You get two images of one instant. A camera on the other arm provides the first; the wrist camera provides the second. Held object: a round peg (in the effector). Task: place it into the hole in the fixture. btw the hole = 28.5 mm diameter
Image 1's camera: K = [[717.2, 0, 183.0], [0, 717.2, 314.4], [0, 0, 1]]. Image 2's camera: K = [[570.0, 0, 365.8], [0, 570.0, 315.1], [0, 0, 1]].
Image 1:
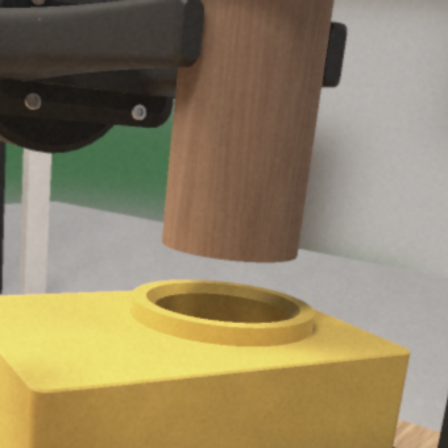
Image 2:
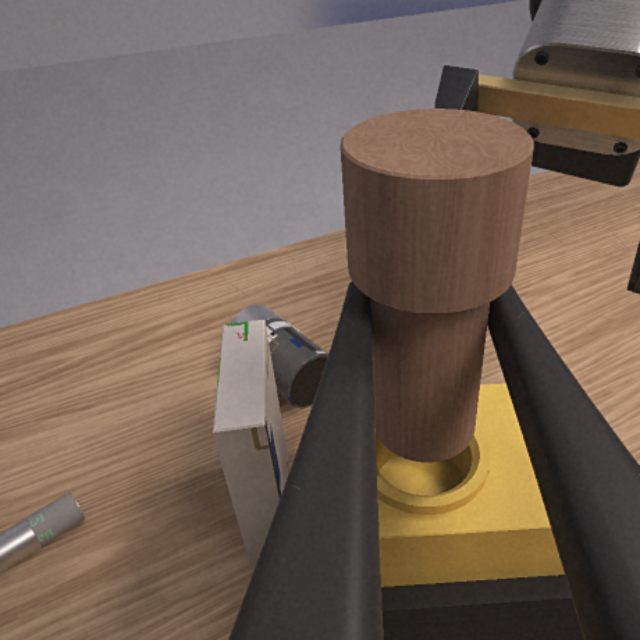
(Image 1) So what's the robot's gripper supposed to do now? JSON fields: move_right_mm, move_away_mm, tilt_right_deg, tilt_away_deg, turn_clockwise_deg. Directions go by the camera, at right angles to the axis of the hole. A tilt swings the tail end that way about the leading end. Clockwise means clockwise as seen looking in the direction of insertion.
{"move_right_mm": -0.1, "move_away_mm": 0.2, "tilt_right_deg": 0, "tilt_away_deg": 0, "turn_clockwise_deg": 0}
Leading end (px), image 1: (229, 248)
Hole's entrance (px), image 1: (222, 301)
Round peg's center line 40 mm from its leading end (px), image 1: (253, 42)
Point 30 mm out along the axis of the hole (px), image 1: (238, 155)
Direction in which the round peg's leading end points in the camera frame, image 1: [-0.10, 0.96, 0.26]
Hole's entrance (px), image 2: (423, 449)
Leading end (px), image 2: (424, 422)
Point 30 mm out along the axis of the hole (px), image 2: (427, 373)
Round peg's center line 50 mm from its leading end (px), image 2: (430, 270)
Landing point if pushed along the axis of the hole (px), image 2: (423, 448)
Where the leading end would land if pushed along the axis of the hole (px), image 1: (223, 301)
